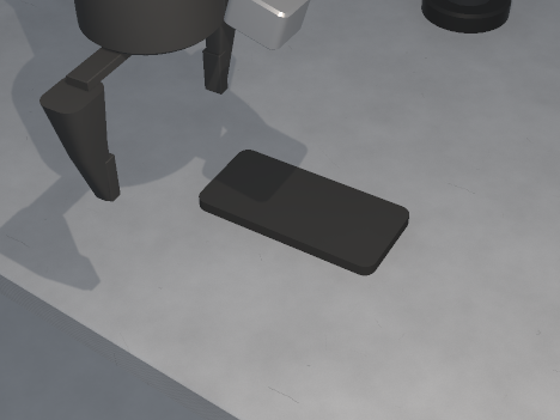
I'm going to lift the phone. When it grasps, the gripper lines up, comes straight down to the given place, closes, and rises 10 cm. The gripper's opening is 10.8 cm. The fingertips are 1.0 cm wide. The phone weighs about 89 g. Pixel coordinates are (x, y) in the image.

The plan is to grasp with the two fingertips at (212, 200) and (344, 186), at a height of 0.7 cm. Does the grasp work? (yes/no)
no
